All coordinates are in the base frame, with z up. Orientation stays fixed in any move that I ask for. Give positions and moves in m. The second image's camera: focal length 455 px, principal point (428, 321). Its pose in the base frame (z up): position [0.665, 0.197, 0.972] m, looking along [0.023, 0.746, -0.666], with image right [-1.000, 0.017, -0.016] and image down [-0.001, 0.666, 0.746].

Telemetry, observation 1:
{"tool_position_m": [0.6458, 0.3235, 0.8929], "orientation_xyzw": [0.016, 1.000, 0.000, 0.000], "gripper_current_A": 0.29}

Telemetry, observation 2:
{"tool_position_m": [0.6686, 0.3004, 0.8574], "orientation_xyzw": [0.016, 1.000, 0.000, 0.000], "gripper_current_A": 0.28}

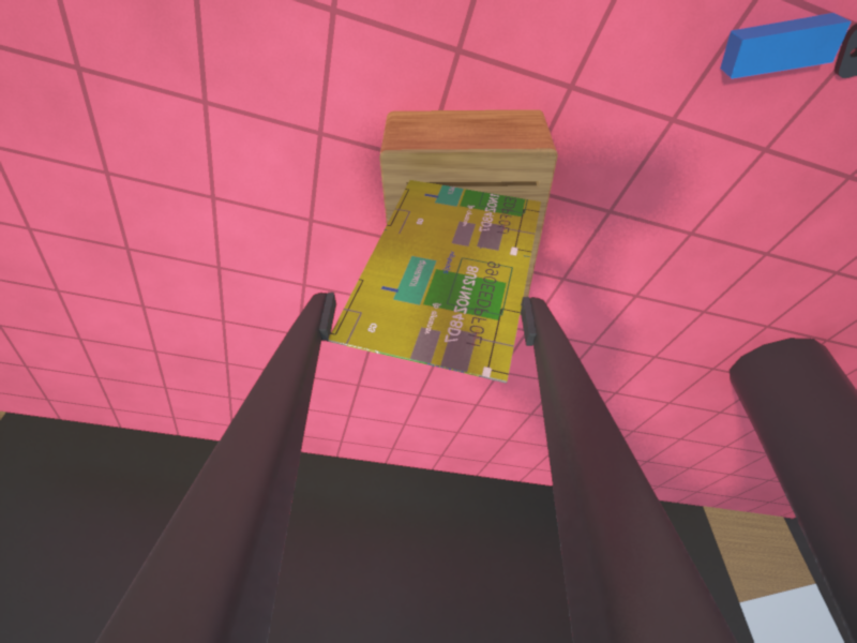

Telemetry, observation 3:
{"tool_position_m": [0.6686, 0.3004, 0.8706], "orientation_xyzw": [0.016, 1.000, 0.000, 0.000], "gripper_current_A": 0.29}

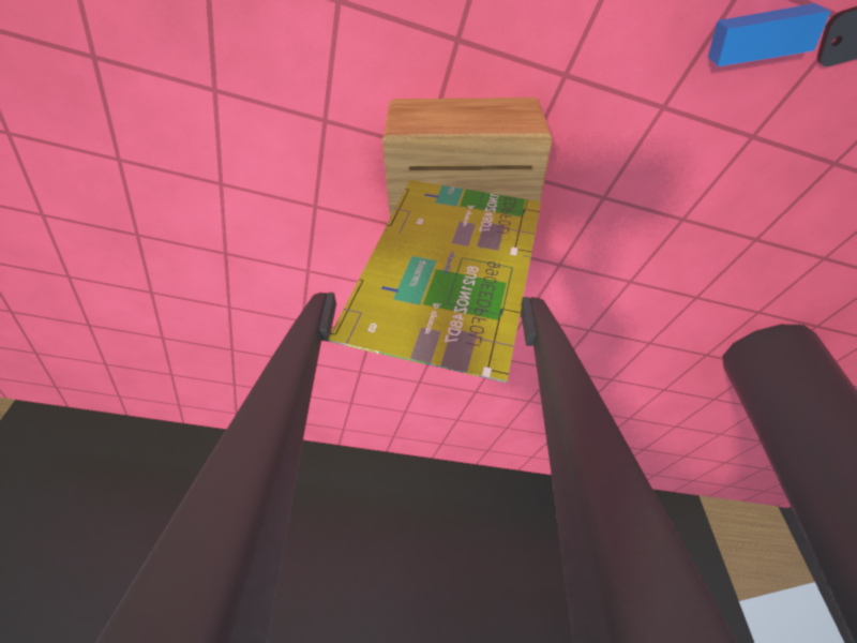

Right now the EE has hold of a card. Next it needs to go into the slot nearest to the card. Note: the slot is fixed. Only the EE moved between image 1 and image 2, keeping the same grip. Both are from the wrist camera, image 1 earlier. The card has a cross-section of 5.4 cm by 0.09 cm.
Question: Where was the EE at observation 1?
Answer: [0.6458, 0.3235, 0.8929]
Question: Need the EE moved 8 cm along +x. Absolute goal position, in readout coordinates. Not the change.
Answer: [0.7486, 0.3004, 0.8706]
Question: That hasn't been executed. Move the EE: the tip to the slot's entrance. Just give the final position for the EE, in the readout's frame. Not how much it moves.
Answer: [0.6685, 0.3039, 0.8471]
